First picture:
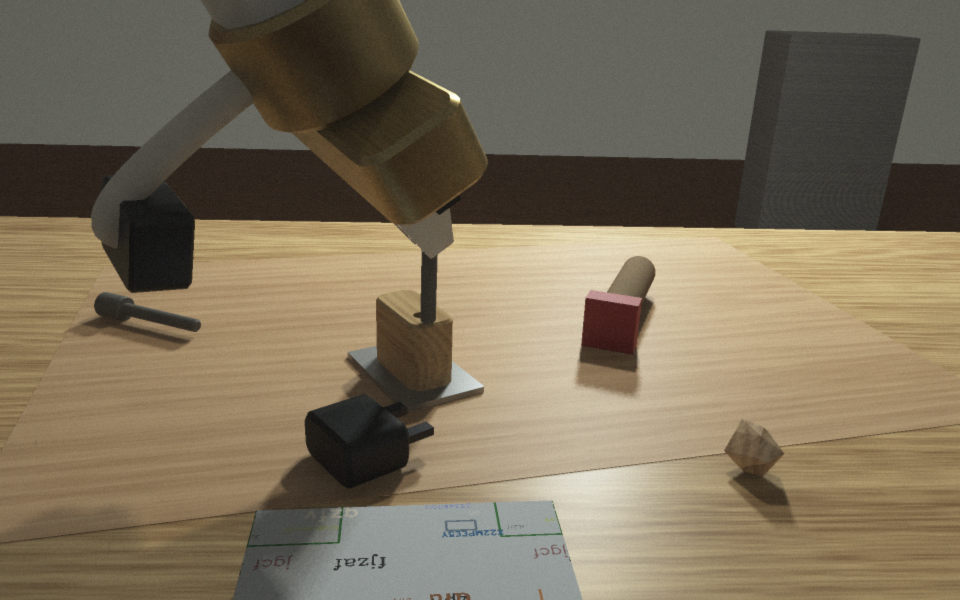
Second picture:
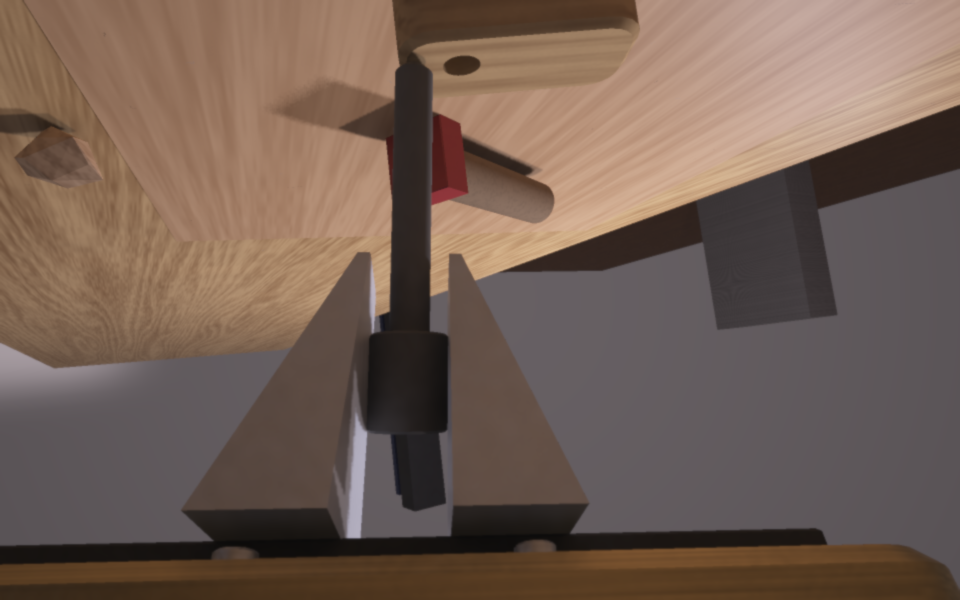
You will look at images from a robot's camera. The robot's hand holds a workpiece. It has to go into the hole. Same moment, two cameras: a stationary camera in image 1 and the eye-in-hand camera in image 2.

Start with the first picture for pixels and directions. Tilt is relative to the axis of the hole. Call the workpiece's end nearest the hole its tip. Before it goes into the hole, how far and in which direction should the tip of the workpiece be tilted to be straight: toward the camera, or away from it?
7° toward the camera

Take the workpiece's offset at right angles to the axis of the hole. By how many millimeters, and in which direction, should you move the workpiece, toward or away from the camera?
9 mm away from the camera

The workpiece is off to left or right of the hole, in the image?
Right

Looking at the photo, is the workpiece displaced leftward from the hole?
No
